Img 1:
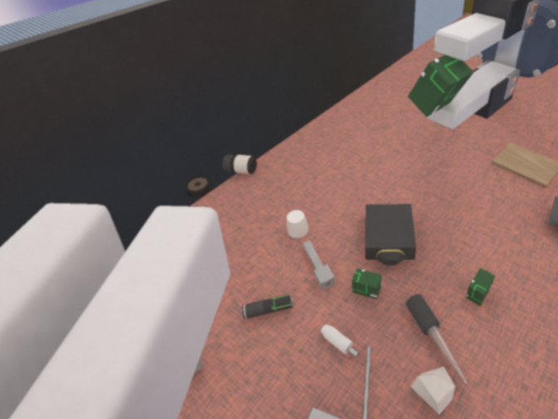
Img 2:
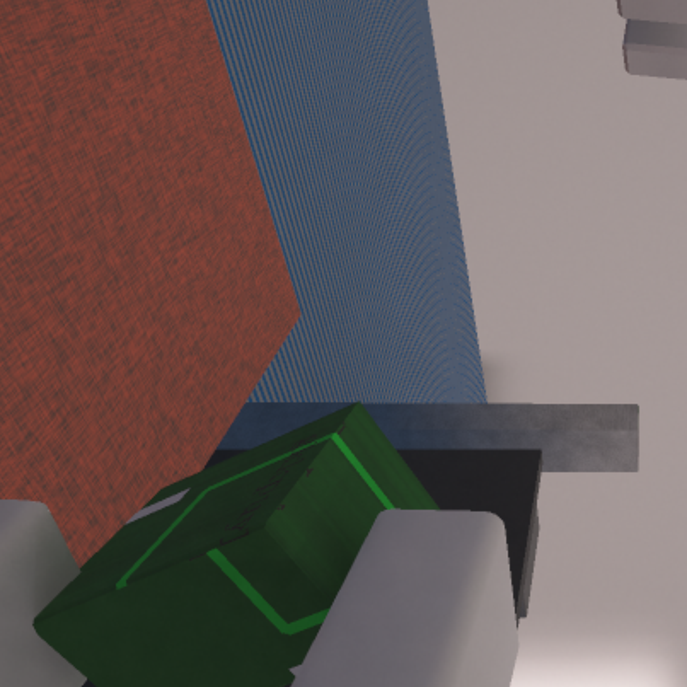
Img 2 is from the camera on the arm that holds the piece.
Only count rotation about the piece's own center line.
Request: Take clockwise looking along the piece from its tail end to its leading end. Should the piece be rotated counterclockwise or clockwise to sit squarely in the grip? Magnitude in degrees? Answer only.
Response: Clockwise, 26 degrees

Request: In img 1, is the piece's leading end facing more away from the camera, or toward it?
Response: Toward
